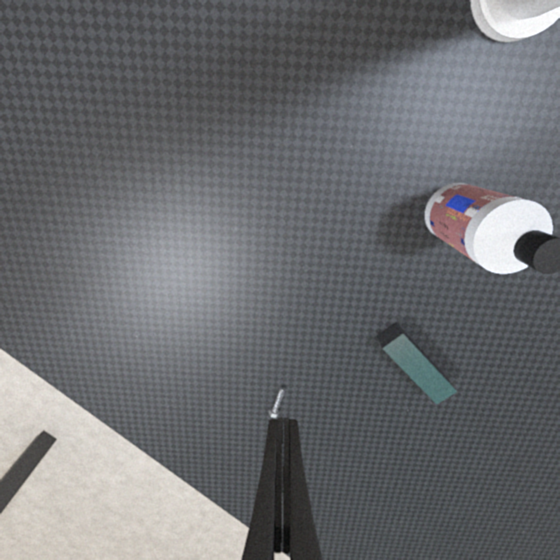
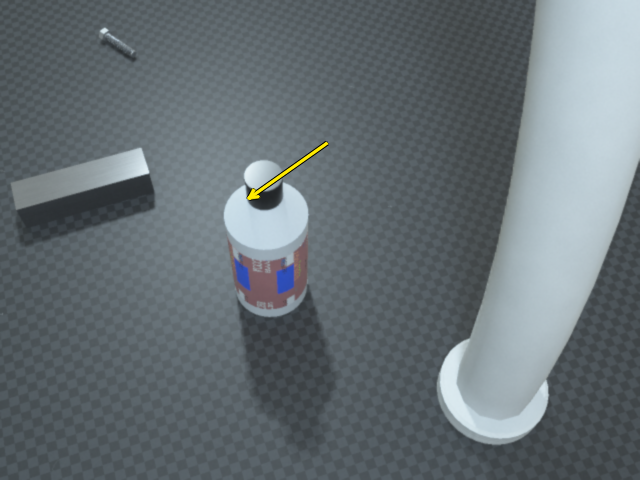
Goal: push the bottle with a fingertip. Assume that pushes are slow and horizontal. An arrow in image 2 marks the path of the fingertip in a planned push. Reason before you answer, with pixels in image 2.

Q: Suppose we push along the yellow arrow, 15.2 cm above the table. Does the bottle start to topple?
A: Center of mass: (268, 245)
Path: (326, 143) to (249, 198)
The push is 15.2 cm up, and the edge of the base is 3.3 cm past the center of mass.
Tipping takes table friction over about 0.2, and most tables have more.
Answer: Yes.
